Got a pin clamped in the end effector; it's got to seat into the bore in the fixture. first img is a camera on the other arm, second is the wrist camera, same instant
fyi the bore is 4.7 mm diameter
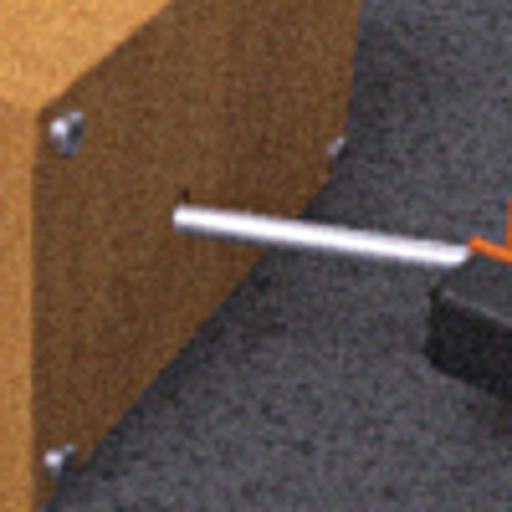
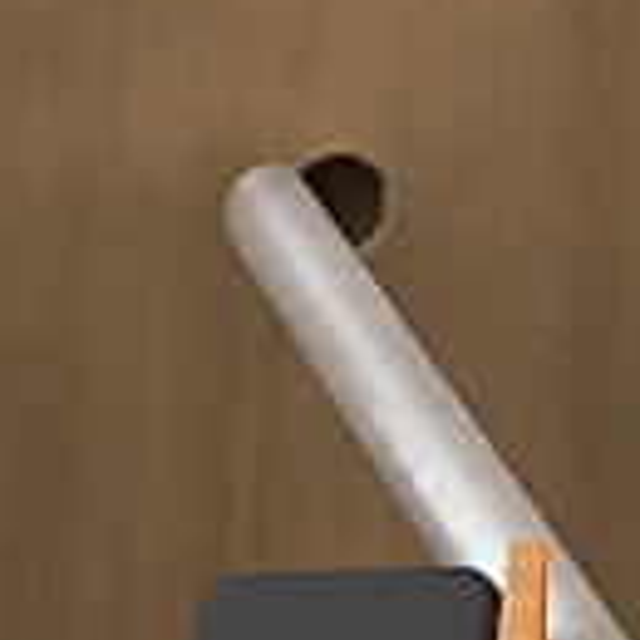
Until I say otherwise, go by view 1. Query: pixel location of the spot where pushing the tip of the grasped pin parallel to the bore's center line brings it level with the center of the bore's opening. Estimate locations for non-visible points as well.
[171, 216]
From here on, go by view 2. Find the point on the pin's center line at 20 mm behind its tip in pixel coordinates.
[412, 426]
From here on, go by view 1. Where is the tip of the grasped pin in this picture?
[177, 218]
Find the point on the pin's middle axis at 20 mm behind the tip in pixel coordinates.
[334, 242]
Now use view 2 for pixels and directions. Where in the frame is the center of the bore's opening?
[337, 208]
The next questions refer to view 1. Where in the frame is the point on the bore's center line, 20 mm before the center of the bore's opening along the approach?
[326, 255]
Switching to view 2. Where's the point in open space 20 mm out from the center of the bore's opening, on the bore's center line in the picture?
[347, 437]
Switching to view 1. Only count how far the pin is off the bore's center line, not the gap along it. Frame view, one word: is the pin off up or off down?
down
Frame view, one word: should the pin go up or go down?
up
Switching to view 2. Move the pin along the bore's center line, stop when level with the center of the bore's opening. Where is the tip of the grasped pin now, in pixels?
[265, 198]
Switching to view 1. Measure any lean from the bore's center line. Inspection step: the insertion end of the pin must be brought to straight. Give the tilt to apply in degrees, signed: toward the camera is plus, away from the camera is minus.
-15°
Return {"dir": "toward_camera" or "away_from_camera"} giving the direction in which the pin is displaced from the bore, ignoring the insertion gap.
{"dir": "toward_camera"}
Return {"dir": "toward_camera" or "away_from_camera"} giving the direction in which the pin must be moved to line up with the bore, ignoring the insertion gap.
{"dir": "away_from_camera"}
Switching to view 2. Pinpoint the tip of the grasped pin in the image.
[265, 206]
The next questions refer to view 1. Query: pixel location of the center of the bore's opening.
[184, 207]
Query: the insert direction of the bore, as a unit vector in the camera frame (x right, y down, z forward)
[-0.93, -0.31, 0.19]
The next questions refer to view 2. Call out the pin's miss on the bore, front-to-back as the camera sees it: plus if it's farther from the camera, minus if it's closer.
-0.8 mm
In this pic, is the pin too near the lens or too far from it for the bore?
Too near
